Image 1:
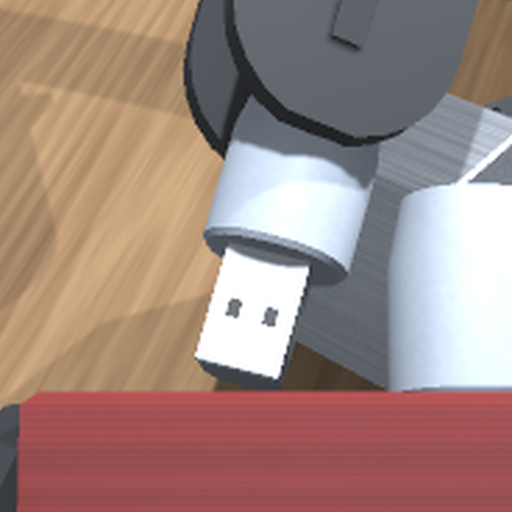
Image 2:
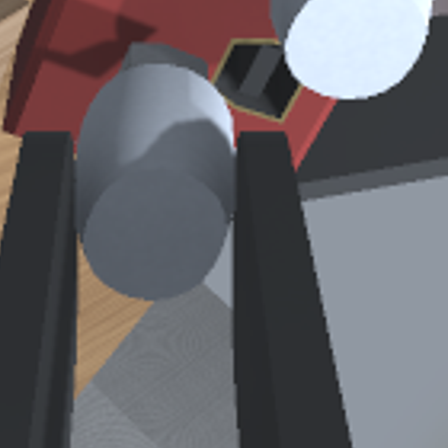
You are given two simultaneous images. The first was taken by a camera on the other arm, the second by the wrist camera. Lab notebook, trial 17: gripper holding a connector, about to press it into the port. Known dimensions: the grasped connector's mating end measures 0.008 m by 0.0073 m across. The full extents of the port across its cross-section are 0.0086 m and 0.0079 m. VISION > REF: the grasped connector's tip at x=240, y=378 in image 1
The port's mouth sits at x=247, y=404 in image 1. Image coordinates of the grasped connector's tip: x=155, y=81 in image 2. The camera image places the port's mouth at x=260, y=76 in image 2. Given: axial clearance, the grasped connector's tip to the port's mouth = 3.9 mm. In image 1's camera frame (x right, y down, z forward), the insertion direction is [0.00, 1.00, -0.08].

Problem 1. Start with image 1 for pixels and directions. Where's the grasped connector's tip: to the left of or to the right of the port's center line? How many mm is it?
left, 0.6 mm
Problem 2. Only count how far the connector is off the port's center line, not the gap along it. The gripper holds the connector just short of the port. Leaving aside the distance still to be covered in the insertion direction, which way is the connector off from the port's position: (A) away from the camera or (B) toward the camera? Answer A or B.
A
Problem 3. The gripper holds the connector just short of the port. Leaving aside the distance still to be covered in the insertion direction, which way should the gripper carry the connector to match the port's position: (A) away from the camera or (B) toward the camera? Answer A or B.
B
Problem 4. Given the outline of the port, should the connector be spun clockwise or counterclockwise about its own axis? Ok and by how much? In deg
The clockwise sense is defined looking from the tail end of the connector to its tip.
counterclockwise, 3 degrees
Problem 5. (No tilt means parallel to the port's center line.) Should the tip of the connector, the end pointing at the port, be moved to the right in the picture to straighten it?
Yes
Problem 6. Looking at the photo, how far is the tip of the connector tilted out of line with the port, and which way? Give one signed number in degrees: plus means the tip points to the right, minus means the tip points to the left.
-15°
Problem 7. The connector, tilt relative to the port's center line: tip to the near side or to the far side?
near side
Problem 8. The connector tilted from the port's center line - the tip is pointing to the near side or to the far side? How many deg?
near side, 2 degrees
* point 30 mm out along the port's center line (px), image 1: x=249, y=71
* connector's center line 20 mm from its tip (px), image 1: x=295, y=185
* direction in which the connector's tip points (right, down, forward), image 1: [-0.26, 0.96, -0.13]
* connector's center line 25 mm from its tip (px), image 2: x=154, y=205
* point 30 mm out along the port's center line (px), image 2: x=263, y=300
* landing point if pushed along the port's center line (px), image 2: x=156, y=56
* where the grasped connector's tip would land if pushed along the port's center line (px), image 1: x=240, y=419
